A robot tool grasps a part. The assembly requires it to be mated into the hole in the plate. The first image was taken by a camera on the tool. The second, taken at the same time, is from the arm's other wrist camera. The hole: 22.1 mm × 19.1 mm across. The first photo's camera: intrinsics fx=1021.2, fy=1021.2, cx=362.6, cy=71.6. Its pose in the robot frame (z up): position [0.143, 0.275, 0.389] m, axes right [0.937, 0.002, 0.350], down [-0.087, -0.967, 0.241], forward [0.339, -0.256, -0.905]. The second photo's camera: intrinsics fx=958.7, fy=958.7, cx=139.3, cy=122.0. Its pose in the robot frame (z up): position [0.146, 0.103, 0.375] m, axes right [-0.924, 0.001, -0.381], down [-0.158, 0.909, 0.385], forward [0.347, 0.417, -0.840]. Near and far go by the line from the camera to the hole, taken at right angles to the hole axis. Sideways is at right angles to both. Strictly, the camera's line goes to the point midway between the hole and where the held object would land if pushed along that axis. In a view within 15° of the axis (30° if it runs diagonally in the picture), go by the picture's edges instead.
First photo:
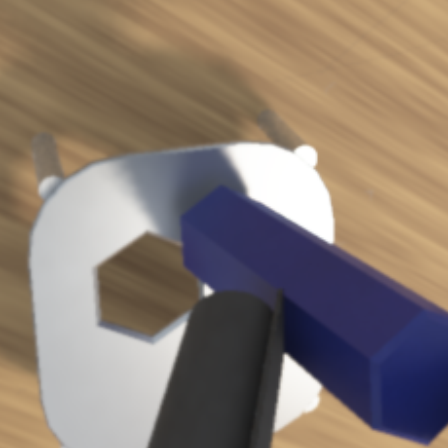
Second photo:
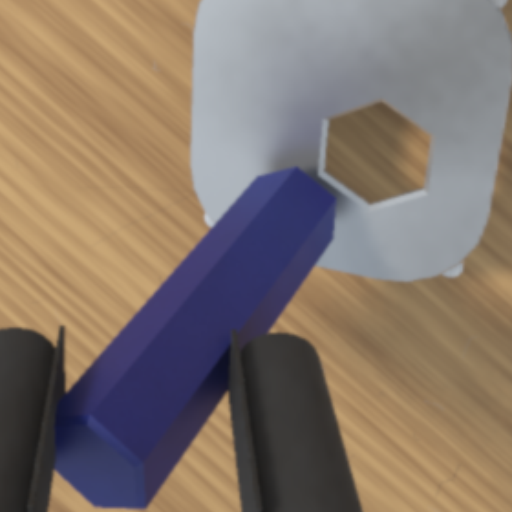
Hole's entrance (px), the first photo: (150, 288)
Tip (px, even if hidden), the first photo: (221, 231)
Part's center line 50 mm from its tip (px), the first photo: (346, 321)
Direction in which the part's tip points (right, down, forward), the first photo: [-0.49, -0.13, 0.86]
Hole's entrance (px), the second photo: (375, 156)
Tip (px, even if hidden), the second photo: (296, 204)
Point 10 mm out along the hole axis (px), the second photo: (365, 179)
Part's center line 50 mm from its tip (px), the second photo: (170, 365)
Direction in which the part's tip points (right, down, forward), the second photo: [0.52, -0.44, 0.73]
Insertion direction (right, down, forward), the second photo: [0.38, -0.39, 0.84]
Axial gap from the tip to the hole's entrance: 4.0 mm
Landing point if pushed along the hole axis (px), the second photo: (301, 195)
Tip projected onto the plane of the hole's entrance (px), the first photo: (216, 224)
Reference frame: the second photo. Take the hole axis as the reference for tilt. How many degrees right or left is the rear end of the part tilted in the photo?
6.7° left.
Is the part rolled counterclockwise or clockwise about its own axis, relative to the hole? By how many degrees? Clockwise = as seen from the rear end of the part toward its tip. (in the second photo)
Clockwise, 0.4°
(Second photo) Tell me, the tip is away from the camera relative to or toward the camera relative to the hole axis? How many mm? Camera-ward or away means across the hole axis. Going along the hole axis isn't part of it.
Away, 14.8 mm
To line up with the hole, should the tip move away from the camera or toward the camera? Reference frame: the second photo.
Toward
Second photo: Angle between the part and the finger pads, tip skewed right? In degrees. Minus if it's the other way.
30.1
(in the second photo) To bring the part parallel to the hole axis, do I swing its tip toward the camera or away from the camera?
Away
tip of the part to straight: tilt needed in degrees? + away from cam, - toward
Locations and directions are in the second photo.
+8.1°
